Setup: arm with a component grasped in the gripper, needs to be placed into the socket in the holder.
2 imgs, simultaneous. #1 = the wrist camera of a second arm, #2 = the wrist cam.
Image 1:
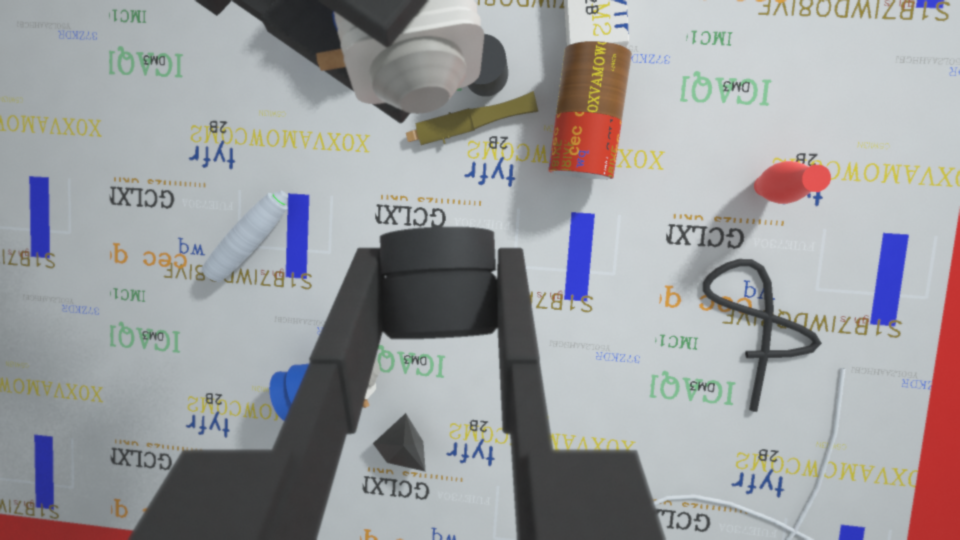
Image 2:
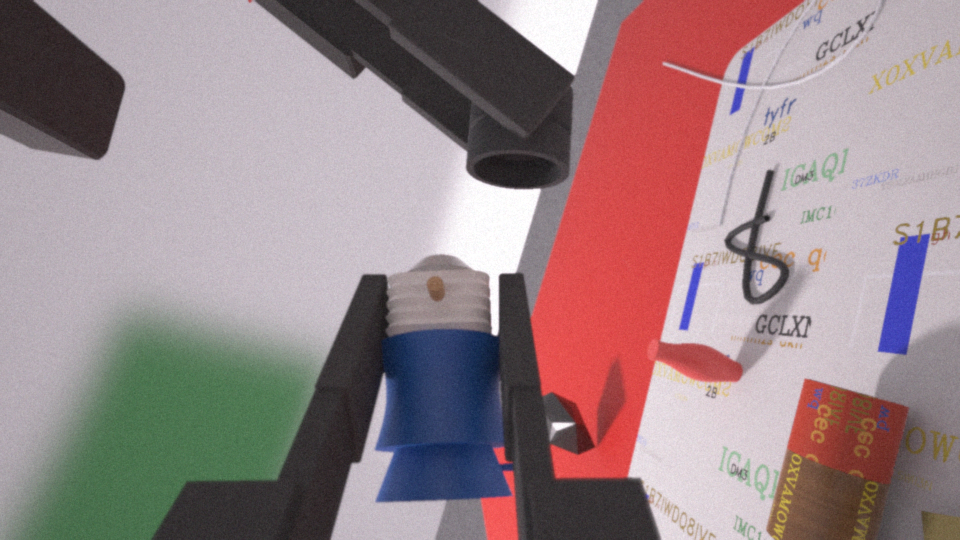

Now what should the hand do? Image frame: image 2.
Tilt the component's rear end 6° left and 11° away from the camera, pivoting on its tip. Move the component 17.5 mm right. Then slide it straight in.
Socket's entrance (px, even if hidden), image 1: x=437, y=235
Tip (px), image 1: x=425, y=100
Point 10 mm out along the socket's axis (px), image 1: x=435, y=194
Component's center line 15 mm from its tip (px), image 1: x=409, y=38
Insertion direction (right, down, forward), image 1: [0.05, 1.00, -0.08]
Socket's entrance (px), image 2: x=517, y=171
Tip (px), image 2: x=441, y=262
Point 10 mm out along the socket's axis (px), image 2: x=514, y=207
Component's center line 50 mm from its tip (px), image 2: x=444, y=473
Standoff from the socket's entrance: 26.3 mm
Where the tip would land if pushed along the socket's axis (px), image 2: x=450, y=165
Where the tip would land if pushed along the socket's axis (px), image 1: x=430, y=223

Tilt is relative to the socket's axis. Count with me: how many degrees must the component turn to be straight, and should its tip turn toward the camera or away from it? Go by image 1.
7 degrees, away from the camera.

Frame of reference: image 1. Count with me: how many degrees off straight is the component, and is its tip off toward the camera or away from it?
7 degrees, toward the camera.
